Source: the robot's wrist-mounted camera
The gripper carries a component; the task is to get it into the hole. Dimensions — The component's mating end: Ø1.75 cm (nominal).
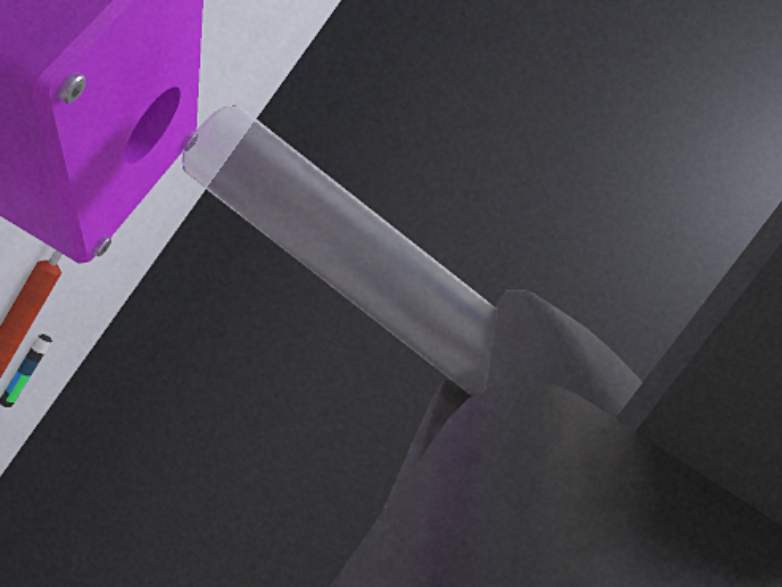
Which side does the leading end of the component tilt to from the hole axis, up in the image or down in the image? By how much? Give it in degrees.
5 degrees up
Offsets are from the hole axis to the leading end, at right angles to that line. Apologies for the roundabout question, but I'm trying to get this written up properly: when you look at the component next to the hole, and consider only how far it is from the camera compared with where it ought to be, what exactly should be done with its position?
Move it farther from the camera
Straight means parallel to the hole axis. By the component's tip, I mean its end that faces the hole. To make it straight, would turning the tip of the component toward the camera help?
Yes
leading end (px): [209, 136]
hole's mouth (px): [152, 126]
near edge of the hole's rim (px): [140, 118]
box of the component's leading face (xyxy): [181, 105, 235, 167]
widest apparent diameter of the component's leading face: 77 px
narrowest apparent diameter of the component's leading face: 27 px
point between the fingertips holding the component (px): [494, 355]
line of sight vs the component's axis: 71 degrees
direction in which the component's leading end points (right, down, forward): [-0.78, -0.62, -0.05]
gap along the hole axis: 12 mm
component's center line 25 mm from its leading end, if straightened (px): [315, 205]
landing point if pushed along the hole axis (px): [157, 103]
